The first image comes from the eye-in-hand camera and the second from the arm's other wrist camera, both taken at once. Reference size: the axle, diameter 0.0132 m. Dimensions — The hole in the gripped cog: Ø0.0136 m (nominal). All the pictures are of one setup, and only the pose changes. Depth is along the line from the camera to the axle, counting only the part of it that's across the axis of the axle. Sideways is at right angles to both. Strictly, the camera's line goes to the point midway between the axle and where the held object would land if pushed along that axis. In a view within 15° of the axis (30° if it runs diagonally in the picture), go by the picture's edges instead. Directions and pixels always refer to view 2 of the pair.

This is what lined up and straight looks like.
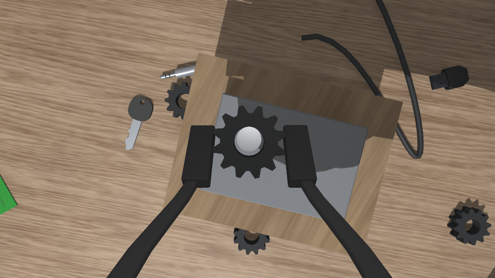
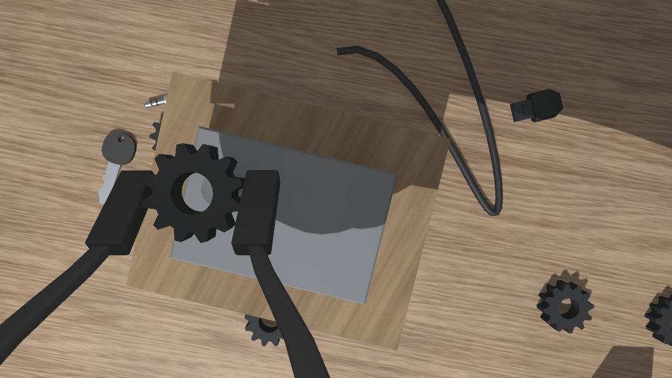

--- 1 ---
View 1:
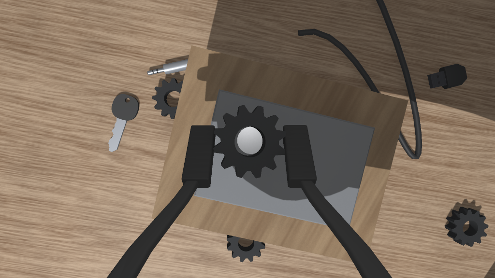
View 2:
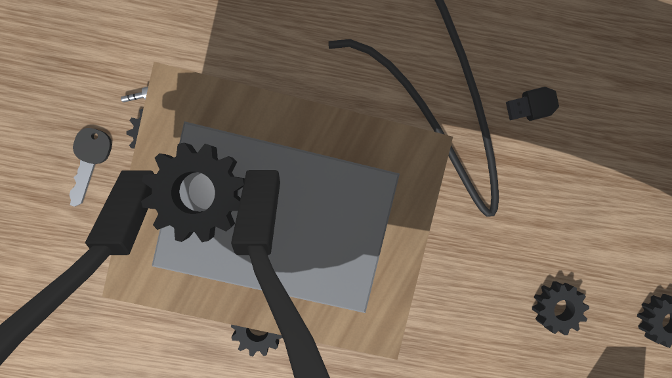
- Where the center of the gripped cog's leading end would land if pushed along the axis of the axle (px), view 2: [203, 191]
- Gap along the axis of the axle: 3.9 mm

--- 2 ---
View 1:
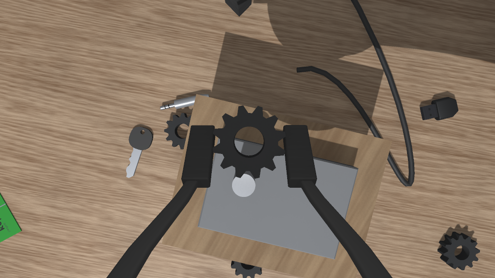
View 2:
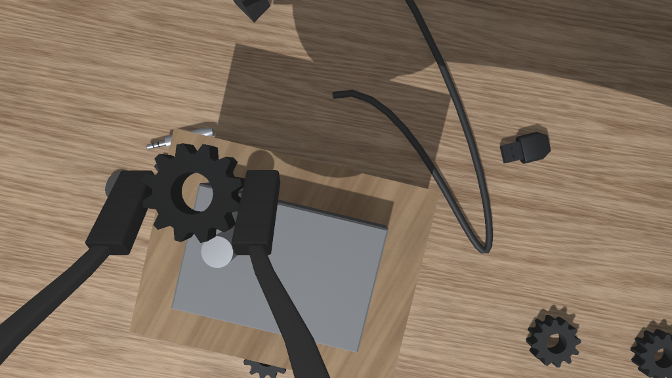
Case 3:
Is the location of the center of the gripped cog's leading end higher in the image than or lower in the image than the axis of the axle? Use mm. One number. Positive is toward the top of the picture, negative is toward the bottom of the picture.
23.1
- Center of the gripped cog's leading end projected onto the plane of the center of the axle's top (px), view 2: [223, 188]
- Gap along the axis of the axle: 26.5 mm
